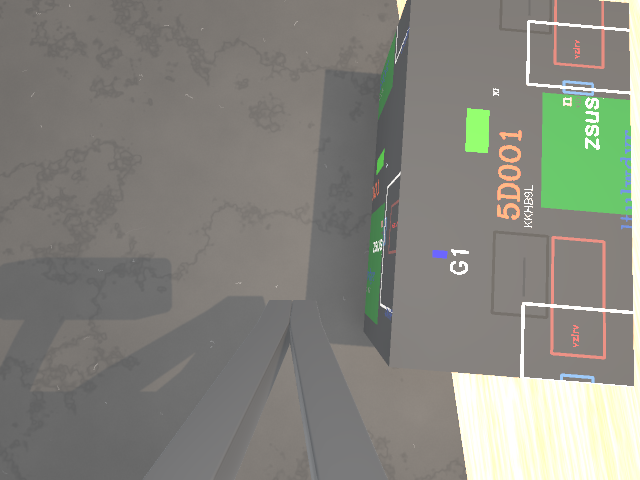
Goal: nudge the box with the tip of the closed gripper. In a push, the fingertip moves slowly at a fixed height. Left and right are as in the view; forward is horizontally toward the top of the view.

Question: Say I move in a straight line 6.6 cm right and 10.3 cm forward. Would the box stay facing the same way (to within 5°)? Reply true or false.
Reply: false

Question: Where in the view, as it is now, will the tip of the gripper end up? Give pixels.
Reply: (436, 83)

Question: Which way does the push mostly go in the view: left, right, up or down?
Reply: up

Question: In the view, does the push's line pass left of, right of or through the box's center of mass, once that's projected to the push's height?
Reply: Left of it
